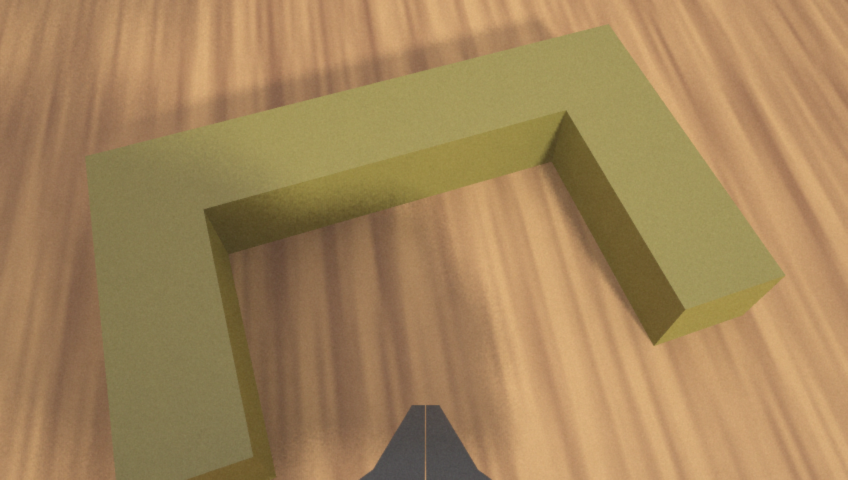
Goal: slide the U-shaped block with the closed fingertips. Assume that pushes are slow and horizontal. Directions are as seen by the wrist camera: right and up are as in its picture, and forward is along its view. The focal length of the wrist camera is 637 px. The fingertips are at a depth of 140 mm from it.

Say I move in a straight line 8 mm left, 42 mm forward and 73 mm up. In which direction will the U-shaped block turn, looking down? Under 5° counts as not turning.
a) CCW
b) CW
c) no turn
c

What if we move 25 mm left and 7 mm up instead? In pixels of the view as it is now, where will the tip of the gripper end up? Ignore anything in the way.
(312, 379)

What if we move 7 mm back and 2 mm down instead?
(425, 431)

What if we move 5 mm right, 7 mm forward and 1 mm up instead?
(447, 400)
